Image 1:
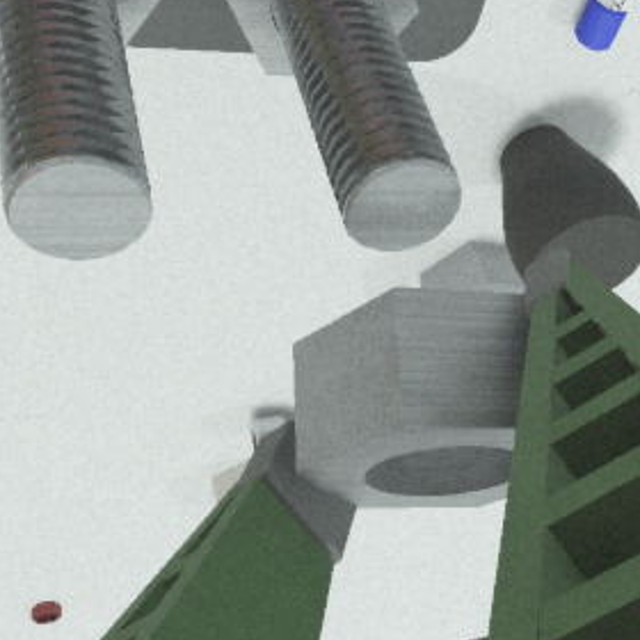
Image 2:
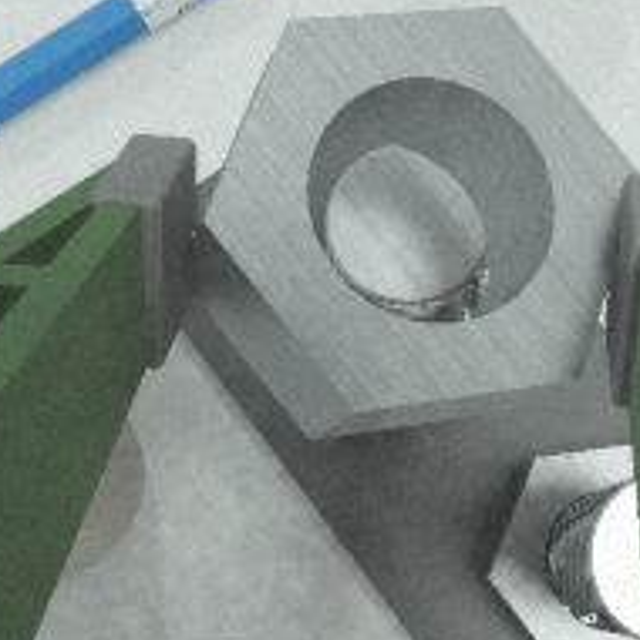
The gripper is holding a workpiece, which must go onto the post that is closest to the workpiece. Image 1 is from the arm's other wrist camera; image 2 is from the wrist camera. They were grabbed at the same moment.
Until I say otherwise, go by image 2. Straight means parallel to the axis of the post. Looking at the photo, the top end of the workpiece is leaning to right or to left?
right
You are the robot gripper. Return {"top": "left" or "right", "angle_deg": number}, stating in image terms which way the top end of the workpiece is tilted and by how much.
{"top": "right", "angle_deg": 17}
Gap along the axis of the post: 33.4 mm
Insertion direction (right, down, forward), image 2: [0.00, 0.23, 0.97]
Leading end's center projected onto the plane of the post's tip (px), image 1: [371, 171]
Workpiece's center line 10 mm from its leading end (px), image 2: [410, 221]
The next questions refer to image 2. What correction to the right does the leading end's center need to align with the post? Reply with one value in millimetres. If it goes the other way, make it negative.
+2.0
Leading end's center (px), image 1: [436, 347]
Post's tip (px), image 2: [409, 222]
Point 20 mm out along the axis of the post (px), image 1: [441, 307]
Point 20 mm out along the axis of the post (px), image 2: [405, 176]
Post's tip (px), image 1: [404, 210]
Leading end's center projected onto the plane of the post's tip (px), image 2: [391, 313]
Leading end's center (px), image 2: [380, 250]
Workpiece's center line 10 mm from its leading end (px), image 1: [442, 419]
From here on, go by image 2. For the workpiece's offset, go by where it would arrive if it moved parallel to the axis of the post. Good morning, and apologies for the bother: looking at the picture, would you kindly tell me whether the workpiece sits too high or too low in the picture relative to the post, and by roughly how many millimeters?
Too low, by 10.6 mm
